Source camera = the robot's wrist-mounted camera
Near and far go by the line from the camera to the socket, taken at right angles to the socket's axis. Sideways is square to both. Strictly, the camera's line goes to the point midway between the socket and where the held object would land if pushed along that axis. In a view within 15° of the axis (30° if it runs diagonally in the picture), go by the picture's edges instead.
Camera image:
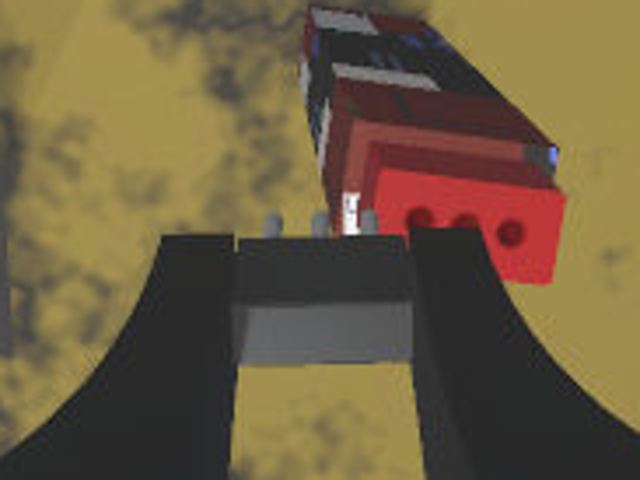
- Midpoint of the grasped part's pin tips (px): (321, 219)
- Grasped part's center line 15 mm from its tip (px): (322, 282)
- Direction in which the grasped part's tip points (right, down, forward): [-0.02, -0.25, 0.97]
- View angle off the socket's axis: 18°
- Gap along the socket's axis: 2 mm
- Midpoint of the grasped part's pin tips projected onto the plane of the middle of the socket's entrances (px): (319, 213)
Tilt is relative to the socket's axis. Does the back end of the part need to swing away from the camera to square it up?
No
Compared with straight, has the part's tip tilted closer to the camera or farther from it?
Closer to the camera.
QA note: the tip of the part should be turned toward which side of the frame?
Left
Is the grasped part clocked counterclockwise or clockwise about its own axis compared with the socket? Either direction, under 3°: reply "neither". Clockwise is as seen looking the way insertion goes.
Counterclockwise
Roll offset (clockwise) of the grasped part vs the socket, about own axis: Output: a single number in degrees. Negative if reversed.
-10
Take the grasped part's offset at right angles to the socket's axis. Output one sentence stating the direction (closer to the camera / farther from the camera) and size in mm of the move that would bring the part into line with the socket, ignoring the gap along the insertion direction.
Move it 8 mm farther from the camera.
